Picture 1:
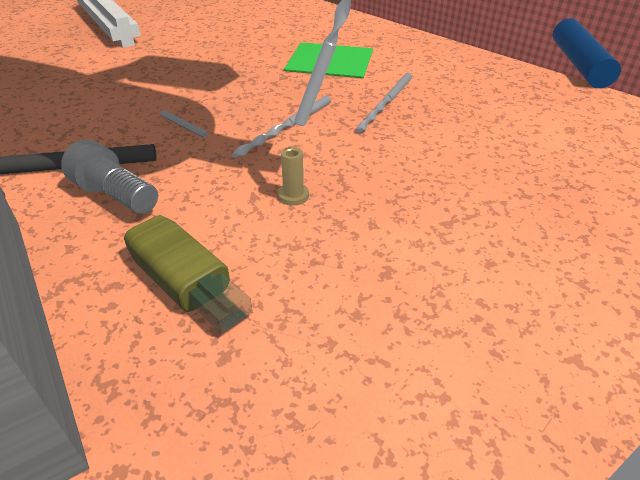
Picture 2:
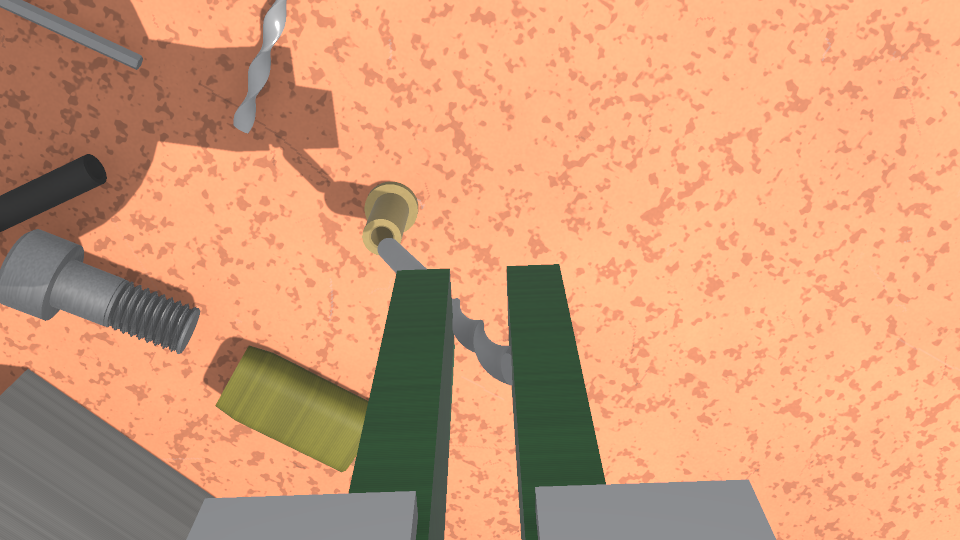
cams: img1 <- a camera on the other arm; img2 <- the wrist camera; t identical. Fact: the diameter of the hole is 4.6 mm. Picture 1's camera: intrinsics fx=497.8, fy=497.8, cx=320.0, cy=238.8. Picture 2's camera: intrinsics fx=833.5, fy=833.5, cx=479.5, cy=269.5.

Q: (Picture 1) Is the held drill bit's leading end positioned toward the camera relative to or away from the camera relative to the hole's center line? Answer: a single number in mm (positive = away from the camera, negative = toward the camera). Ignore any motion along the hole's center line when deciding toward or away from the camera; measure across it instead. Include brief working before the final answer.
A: Picture 1: leading end at [299, 123], hole at [291, 152]
Picture 2: leading end at [388, 248], hole at [381, 237]
Let g be the gap along the axis, d the offset away from picture 1's camera, and s the offset to the right in picture 1
s ≈ 3.2 mm
In picture 1 it looks 10.2 mm out along the axis: 0.85 g + 0.53 d - 0.01 s = 10.2
In picture 2 it looks 1.6 mm out along the axis: 0.37 g - 0.73 d - 0.57 s = 1.6
Solving: g = 11.4 mm, d = 1.1 mm
Answer: +1.1
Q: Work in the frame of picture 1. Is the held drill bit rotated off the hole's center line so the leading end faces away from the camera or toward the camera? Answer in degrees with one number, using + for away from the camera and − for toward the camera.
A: -2
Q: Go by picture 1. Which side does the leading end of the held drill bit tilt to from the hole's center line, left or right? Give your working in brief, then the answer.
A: Leading end at [299, 123]
30 mm back along its center line: [330, 42]
If it were straight, that would be at [297, 37]
The difference has a component of 33.1 px right
At about 3.13 px/mm, that's 33.1 / 3.13 = 10.6 mm
Its back end leans asin(10.6 / 30) = 21° that way, so its leading end points left
Answer: left
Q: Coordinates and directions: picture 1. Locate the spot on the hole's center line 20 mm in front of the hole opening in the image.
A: [289, 102]
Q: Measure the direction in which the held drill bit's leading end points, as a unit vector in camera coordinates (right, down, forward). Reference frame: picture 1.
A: [-0.35, 0.73, 0.59]
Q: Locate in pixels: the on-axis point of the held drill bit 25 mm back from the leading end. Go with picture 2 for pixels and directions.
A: [420, 280]
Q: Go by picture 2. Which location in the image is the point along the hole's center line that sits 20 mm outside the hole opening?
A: [368, 275]
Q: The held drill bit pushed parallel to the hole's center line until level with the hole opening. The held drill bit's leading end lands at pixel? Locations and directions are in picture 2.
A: [394, 228]
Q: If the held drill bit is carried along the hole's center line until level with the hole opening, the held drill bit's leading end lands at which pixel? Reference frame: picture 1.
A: [300, 150]
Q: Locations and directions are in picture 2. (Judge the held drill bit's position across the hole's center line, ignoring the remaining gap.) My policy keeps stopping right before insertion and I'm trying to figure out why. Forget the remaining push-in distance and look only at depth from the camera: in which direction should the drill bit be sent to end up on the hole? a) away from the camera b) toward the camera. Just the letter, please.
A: a
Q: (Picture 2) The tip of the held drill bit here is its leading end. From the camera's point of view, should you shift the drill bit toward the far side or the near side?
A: The far side
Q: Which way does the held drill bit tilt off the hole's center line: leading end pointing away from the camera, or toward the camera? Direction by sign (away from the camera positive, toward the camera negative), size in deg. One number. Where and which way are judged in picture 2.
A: +14
